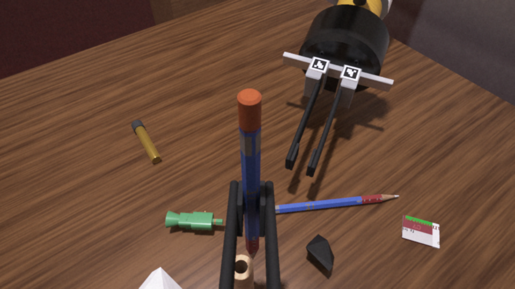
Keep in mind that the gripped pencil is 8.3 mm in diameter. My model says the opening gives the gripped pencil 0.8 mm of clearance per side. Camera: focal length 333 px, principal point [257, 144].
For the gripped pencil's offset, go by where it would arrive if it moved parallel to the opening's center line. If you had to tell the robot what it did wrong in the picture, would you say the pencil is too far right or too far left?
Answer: I'd say it's too far right.
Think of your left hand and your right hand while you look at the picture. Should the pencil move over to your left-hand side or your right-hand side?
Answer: It should move over to the left-hand side.
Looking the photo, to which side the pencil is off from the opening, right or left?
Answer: Right
